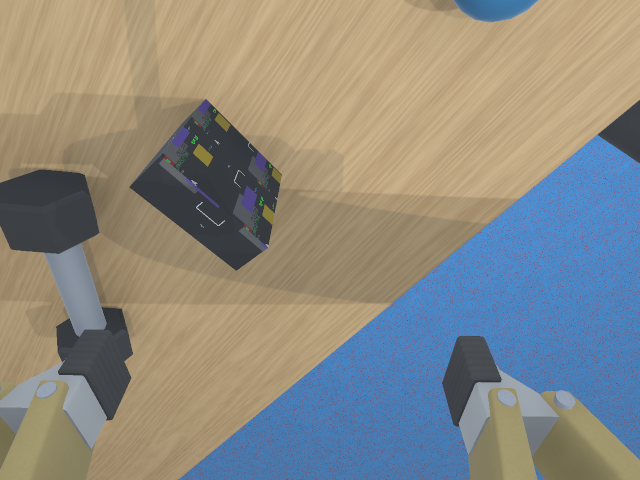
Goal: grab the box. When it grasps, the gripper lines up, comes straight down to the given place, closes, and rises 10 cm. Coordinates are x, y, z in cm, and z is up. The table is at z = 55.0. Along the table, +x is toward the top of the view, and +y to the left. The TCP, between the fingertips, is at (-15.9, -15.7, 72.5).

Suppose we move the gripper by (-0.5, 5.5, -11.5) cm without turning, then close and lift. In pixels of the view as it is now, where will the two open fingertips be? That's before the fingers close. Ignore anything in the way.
(111, 191) and (297, 194)

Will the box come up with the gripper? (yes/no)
yes

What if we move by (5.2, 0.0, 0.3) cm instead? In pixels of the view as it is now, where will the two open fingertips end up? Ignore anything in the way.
(52, 226) and (493, 234)

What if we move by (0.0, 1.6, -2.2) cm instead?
(103, 304) and (390, 309)
